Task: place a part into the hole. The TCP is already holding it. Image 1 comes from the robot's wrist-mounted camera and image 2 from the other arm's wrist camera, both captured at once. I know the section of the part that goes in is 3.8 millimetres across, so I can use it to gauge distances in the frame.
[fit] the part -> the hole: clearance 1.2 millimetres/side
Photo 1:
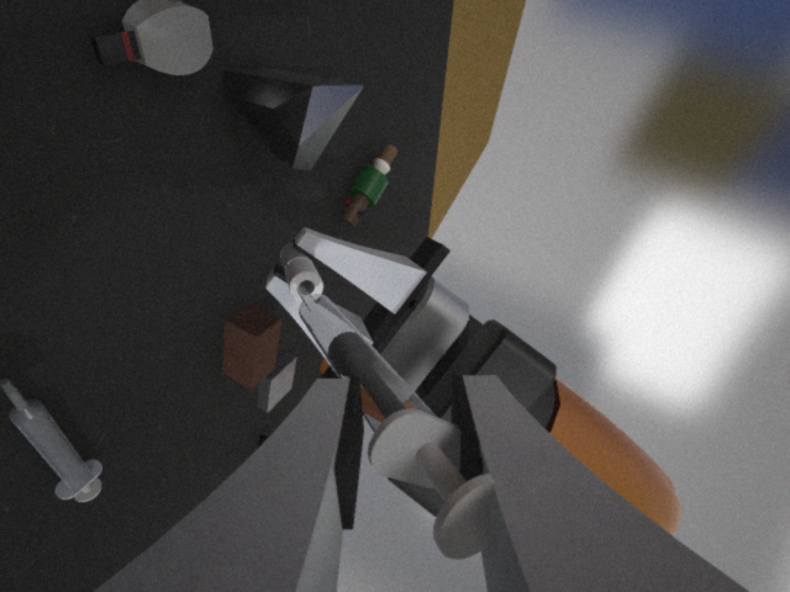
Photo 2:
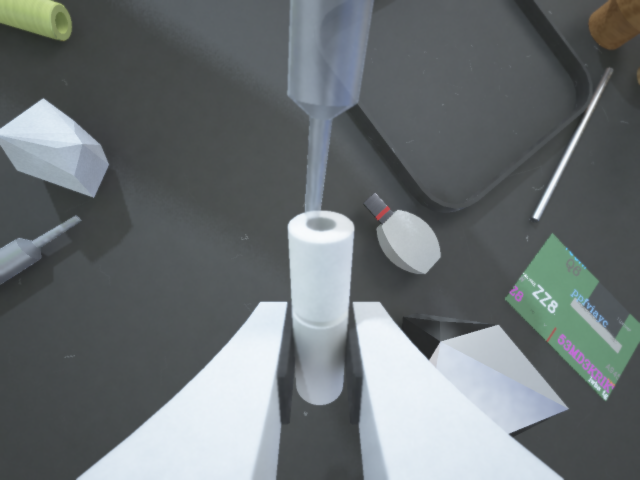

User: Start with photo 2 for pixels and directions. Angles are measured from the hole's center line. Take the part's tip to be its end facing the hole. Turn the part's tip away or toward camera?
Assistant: toward
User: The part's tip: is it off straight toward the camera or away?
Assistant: Away, by 4.6°.
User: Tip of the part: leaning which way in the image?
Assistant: Left
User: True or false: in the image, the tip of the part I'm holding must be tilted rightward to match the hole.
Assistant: True
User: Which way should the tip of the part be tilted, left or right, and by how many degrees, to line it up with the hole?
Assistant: Right, 4.9 degrees
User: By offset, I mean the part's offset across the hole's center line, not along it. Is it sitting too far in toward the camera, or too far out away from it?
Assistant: Too far out away from it
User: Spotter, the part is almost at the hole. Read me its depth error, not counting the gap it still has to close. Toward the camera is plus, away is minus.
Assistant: -2 mm
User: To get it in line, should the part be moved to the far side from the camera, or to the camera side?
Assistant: To the camera side, 2 mm.
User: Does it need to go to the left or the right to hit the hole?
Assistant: right
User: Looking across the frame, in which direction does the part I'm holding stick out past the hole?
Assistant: To the left.
